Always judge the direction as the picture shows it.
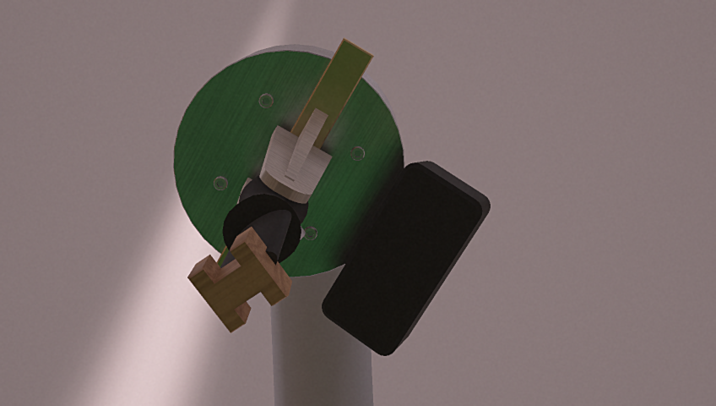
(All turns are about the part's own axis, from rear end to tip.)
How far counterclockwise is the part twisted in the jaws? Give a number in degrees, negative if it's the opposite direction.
-25
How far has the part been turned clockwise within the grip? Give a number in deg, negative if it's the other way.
+25
